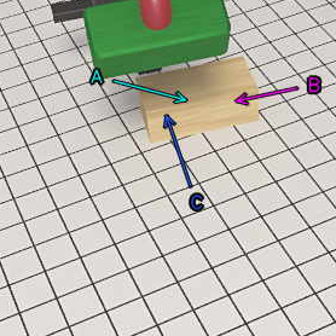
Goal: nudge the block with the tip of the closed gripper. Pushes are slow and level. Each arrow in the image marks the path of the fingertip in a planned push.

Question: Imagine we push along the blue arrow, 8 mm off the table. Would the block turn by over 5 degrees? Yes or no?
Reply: Yes
